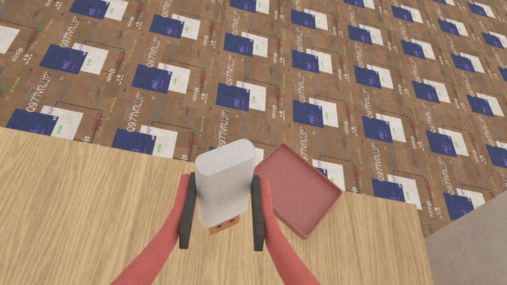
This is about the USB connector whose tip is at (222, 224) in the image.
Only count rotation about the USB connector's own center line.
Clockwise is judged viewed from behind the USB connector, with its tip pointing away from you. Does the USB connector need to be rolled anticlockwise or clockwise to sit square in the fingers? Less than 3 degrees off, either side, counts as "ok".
clockwise

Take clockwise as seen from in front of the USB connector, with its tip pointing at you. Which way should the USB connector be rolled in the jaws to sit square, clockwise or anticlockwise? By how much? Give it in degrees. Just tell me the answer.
28 degrees anticlockwise

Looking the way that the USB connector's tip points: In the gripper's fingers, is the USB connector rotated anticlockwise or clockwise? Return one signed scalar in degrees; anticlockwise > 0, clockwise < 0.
28
